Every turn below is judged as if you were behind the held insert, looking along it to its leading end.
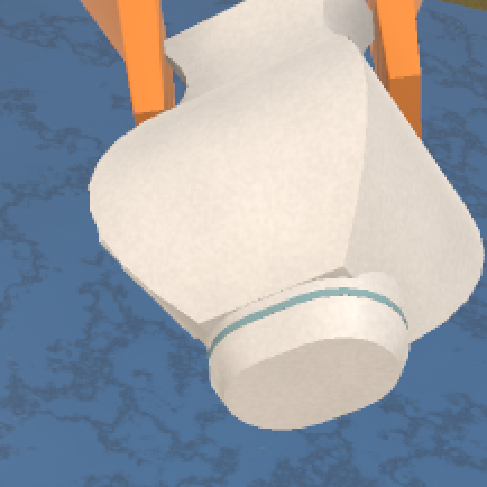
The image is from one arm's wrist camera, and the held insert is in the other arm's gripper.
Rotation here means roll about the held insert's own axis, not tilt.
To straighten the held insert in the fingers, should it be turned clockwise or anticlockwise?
anticlockwise

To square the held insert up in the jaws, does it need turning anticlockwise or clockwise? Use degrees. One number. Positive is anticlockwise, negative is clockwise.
23.0
